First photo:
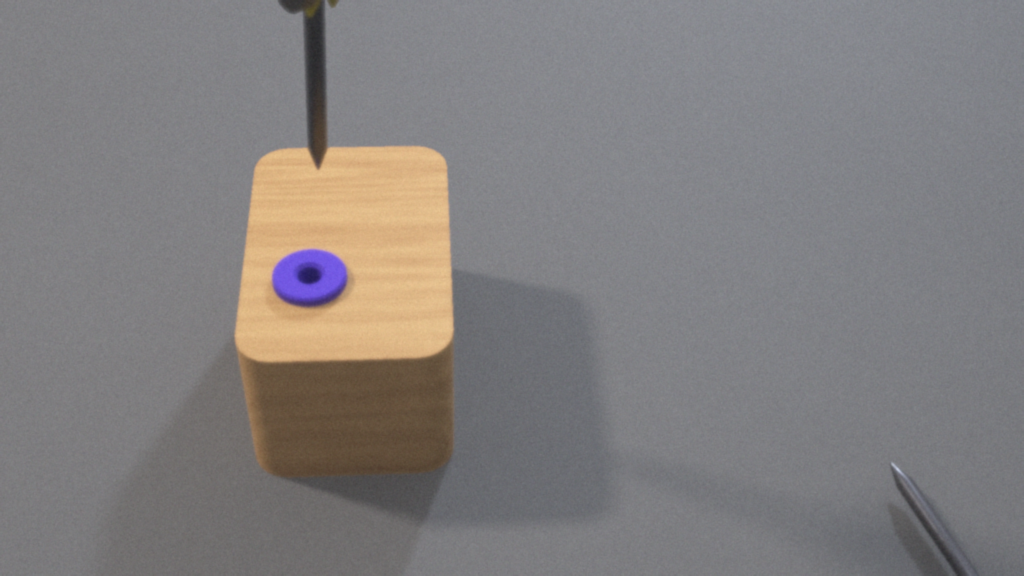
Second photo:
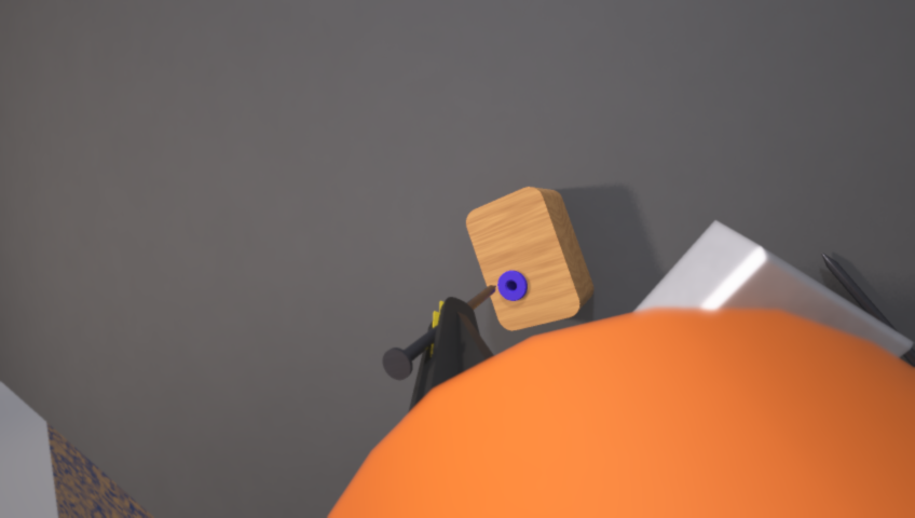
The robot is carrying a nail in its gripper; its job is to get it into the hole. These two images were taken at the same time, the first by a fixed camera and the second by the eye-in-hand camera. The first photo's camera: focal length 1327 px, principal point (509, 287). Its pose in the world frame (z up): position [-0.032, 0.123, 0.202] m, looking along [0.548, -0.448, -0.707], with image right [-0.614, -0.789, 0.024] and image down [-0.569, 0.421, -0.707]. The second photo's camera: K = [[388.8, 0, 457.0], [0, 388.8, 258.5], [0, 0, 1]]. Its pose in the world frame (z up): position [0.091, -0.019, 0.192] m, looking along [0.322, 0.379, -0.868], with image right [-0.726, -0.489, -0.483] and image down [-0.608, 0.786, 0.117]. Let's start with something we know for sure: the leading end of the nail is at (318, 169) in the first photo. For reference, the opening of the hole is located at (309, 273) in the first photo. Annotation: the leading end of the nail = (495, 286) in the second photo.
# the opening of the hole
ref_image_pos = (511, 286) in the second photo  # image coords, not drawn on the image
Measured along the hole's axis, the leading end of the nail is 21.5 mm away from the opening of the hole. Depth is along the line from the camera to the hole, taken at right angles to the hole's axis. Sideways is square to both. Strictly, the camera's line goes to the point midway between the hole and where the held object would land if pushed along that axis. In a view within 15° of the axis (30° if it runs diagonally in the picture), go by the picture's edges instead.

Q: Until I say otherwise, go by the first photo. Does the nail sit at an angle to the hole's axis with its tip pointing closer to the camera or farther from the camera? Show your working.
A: If it were straight, the nail would be seen about 50° from end-on
It's seen about 45° from end-on
Its tail end leans 50 - 45 = 5° closer to the camera, so its tip points farther from the camera
Answer: farther

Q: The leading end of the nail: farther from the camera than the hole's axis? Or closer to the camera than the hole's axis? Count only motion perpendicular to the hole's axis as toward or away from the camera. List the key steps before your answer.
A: The first photo: tip at (318, 169), hole at (309, 273)
The second photo: tip at (495, 286), hole at (511, 286)
Let g be the gap along the axis, d the offset away from the first photo's camera, and s the offset to the right in the first photo
s ≈ 3.5 mm
In the first photo it looks 17.4 mm out along the axis: 0.72 g + 0.7 d - 0.01 s = 17.4
In the second photo it looks -2.7 mm across the axis (down is positive): -1.0 d + 0.03 s = -2.7
Solving: g = 21.5 mm, d = 2.8 mm
Answer: farther

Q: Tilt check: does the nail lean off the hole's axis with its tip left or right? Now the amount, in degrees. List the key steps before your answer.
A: Tip at (318, 169)
30 mm back along its center line: (314, 30)
If it were straight, that would be at (303, 19)
The difference has a component of 9.9 px right
At about 6.57 px/mm, that's 9.9 / 6.57 = 1.5 mm
Its tail end leans asin(1.5 / 30) = 3° that way, so its tip points left
Answer: 3 degrees left

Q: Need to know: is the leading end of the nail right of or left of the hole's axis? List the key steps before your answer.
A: Tip at (318, 169), hole at (309, 273)
Gap along the axis ≈ 21.5 mm
Pushed straight in, it lands at (327, 260)
Its miss has a component of 19.4 px right
Scale that way ≈ 5.59 px/mm
Offset = 19.4 / 5.59 = 3.5 mm
Answer: right
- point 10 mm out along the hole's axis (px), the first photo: (304, 232)
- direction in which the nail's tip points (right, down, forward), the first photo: [-0.09, 0.64, 0.76]
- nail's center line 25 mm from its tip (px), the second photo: (471, 304)
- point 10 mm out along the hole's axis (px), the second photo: (502, 290)
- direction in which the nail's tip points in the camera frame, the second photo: [0.40, -0.19, 0.90]
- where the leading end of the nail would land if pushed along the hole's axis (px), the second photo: (515, 277)
